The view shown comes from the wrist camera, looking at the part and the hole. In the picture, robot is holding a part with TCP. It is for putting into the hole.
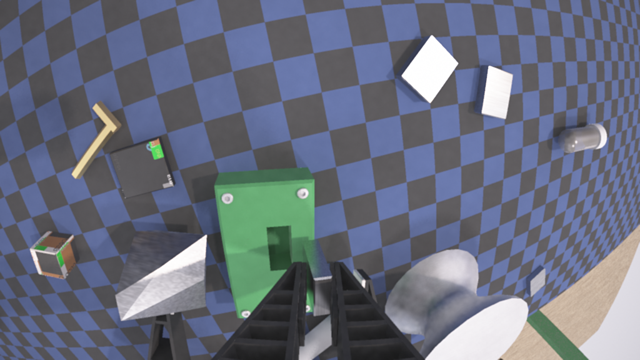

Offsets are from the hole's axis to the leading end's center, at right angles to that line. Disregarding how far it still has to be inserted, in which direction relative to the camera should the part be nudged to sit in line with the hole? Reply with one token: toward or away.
toward

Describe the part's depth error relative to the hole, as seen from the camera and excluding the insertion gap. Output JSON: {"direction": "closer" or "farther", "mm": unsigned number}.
{"direction": "farther", "mm": 5.8}

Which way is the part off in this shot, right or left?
It's off to the right.

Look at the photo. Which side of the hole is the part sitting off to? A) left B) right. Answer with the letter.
B
